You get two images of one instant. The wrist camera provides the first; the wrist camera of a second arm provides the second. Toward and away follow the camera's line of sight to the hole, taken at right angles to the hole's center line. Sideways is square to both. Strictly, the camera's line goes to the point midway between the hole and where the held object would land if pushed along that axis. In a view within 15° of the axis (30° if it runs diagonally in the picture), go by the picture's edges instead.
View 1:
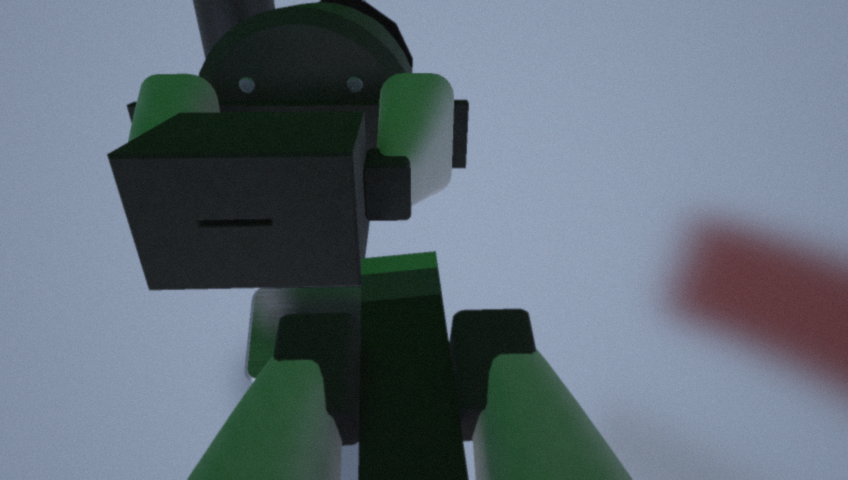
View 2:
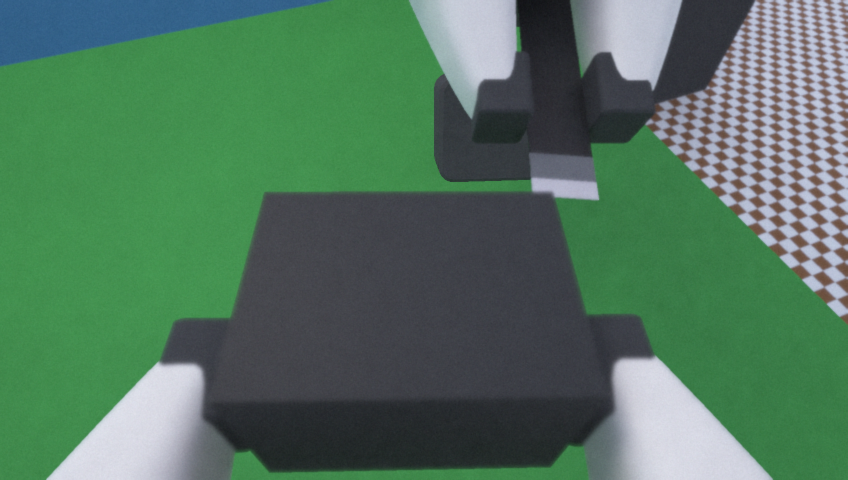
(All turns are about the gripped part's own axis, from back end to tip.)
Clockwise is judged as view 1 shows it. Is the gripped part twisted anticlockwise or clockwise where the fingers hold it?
Anticlockwise
